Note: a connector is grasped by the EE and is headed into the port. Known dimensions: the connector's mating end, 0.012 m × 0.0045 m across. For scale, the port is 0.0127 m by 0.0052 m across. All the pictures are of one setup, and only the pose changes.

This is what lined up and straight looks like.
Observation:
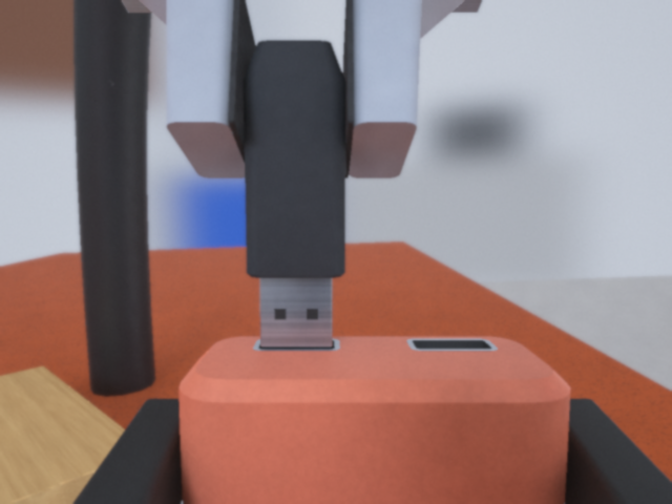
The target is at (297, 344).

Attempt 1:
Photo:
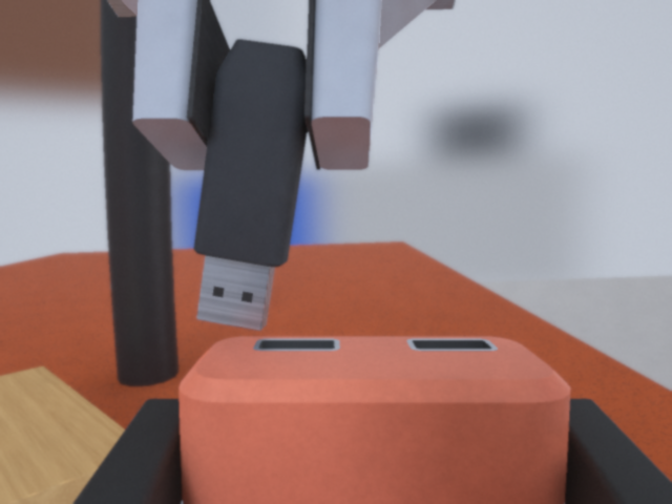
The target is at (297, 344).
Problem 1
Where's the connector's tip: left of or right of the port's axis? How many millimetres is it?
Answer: Left, 11.4 mm
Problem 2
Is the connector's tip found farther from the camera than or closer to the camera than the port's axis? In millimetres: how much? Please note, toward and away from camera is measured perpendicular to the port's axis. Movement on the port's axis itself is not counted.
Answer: Farther, 7.9 mm
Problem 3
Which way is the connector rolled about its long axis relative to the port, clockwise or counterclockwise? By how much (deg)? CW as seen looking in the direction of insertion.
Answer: Clockwise, 6°
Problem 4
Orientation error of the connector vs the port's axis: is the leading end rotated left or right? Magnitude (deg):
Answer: Left, 9°
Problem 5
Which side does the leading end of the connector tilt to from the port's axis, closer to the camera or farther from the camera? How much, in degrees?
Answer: Farther, 1°
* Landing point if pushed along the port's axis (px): (232, 334)
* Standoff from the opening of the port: 2.2 mm

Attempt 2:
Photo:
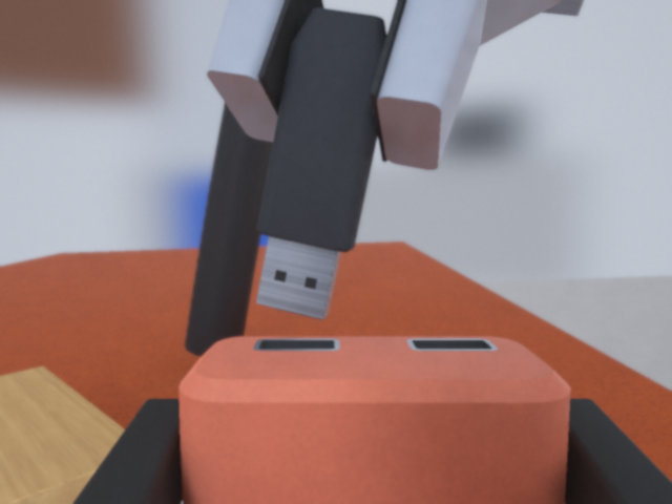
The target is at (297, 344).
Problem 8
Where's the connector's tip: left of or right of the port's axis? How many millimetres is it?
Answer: Left, 0.8 mm
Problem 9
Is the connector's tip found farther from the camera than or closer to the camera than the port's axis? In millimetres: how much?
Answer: Farther, 1.5 mm
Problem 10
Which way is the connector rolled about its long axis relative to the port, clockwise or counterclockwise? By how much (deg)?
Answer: Clockwise, 10°
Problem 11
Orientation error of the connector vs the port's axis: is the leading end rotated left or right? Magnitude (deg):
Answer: Left, 11°
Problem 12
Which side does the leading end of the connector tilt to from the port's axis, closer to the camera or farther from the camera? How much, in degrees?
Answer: Farther, 1°
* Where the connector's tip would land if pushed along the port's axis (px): (292, 342)
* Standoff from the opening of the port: 5.7 mm

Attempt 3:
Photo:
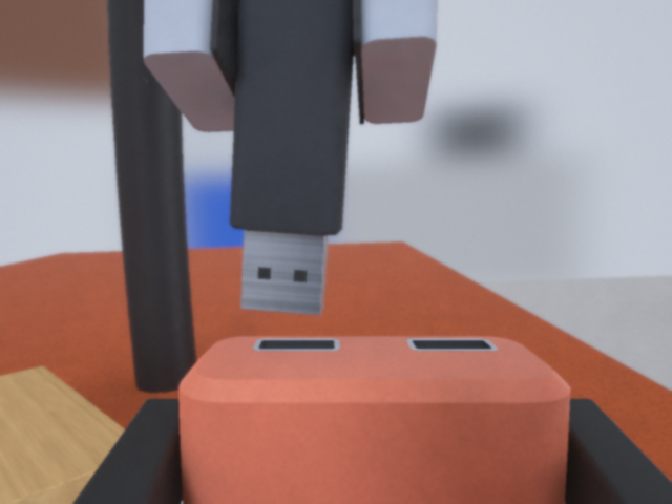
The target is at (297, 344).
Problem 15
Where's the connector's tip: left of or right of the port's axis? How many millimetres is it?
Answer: Left, 2.3 mm
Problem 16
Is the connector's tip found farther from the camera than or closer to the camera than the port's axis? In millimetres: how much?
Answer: Closer, 8.9 mm
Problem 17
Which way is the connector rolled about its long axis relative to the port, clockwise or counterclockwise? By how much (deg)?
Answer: Clockwise, 5°
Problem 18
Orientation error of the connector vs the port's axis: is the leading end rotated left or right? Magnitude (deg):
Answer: Left, 4°
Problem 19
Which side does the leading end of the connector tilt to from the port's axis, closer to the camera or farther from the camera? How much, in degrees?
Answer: 0°
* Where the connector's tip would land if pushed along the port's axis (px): (283, 361)
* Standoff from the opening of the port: 8.1 mm

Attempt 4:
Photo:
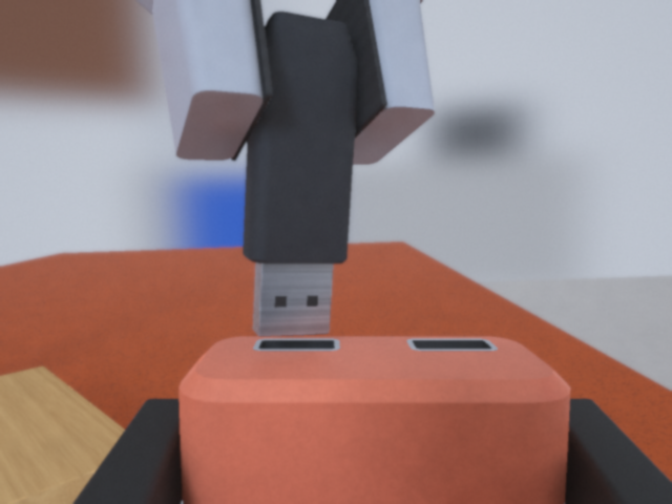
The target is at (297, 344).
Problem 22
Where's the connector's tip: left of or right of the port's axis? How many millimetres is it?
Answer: Left, 1.0 mm
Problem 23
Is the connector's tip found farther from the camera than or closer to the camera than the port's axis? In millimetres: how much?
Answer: Closer, 2.5 mm
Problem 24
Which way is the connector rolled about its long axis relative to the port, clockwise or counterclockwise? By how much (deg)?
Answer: Counterclockwise, 21°
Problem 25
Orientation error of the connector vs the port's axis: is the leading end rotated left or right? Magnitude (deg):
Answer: Left, 3°
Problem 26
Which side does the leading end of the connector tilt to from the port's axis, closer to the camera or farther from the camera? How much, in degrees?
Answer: Farther, 1°
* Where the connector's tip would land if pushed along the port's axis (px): (291, 349)
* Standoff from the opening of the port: 2.9 mm

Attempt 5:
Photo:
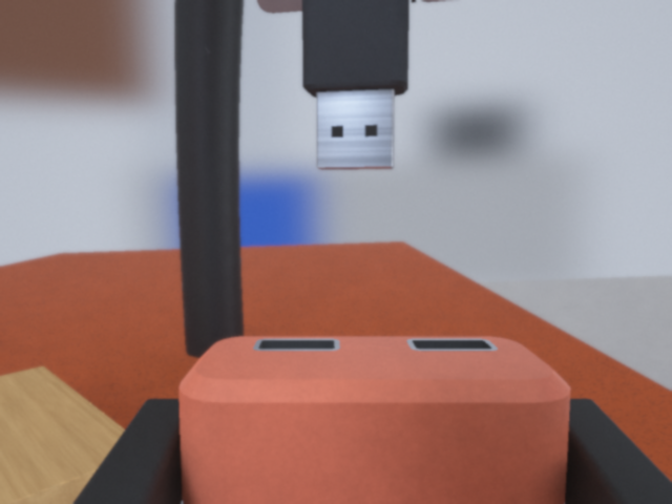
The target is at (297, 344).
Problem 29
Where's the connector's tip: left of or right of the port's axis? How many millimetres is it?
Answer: Right, 9.7 mm
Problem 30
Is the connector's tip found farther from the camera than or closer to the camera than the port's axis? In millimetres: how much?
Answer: Closer, 2.3 mm
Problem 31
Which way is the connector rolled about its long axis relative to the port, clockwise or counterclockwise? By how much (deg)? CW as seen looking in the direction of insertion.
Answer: Clockwise, 10°
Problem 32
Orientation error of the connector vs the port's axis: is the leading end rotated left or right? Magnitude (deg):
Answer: 0°
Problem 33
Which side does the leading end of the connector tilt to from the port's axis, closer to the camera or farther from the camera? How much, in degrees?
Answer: 0°
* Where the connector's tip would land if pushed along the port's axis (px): (354, 348)
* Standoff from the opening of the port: 29.5 mm

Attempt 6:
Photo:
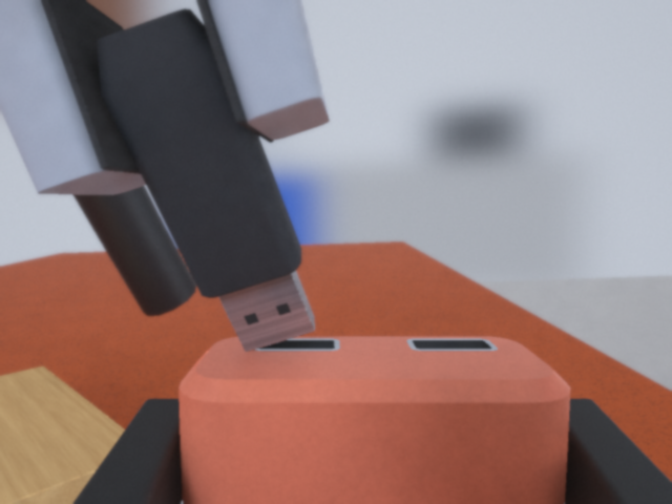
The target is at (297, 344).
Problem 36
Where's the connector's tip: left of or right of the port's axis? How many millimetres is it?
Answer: Left, 2.8 mm
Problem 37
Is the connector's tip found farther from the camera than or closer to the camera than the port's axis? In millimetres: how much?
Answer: Closer, 2.7 mm
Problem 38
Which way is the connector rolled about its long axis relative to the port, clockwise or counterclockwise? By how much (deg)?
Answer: 0°
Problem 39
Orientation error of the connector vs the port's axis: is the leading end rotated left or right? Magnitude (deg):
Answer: Right, 19°
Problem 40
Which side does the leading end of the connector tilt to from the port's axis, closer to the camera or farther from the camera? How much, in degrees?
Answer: Farther, 18°
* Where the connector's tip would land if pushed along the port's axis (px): (280, 349)
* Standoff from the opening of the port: 2.5 mm

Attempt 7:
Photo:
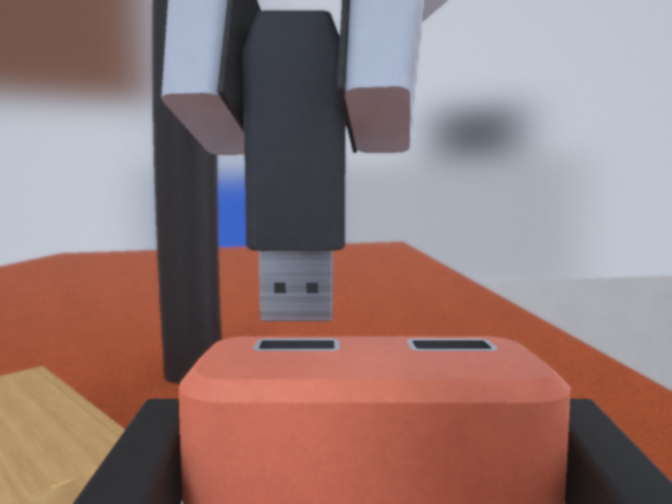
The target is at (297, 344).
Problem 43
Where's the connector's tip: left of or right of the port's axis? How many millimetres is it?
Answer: 0.0 mm
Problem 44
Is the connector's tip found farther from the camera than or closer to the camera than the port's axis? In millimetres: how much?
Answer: 0.0 mm
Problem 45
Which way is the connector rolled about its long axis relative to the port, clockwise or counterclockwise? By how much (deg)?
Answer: 0°
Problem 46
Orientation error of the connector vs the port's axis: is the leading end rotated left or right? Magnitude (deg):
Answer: 0°
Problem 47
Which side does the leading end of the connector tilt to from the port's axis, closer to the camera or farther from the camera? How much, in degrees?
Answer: 0°
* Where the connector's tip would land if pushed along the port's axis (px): (297, 344)
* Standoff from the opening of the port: 4.6 mm
